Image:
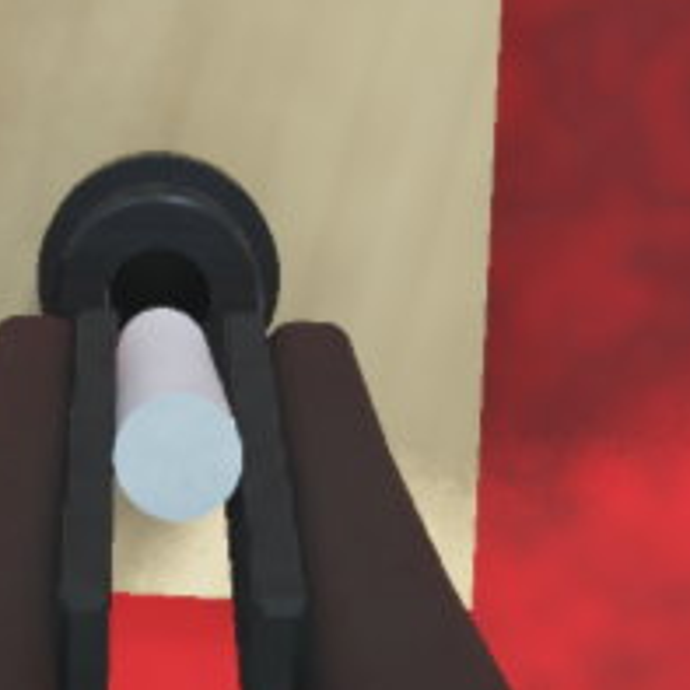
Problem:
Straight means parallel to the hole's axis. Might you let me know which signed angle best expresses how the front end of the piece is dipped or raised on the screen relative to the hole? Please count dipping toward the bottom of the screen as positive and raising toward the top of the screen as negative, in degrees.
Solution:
+2°
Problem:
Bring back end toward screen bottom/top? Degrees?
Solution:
Toward screen bottom, 2°
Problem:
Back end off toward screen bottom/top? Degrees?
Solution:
Toward screen top, 2°
